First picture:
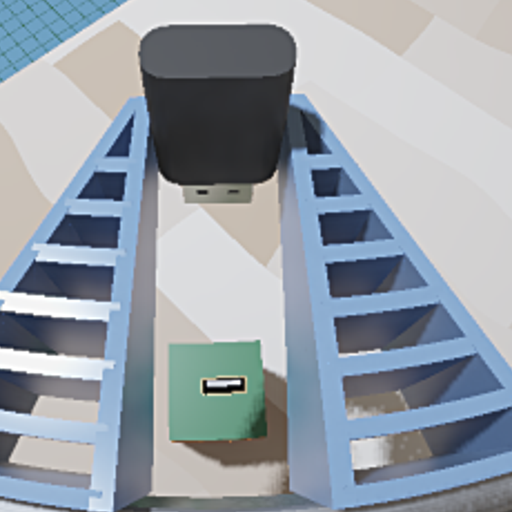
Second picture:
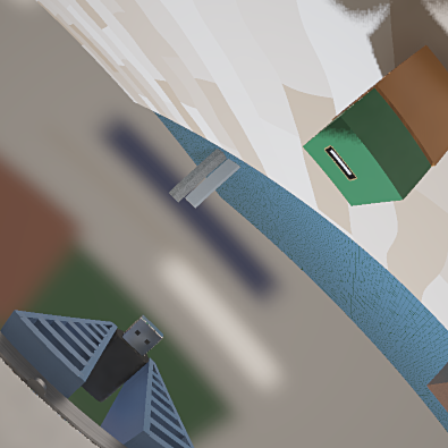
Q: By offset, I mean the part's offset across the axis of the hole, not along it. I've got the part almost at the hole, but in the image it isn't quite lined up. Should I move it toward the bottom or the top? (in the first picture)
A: bottom
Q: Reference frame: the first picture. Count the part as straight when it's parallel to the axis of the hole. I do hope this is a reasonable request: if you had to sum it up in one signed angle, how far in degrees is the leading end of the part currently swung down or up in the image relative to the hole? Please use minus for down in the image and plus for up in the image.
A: +2°
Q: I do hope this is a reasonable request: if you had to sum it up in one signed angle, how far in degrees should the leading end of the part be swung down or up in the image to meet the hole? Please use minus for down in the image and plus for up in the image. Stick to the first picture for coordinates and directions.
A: -2°
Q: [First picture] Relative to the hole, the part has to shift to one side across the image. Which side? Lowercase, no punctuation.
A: right
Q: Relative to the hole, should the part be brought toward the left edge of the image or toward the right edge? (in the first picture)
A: It should be brought toward the right edge.
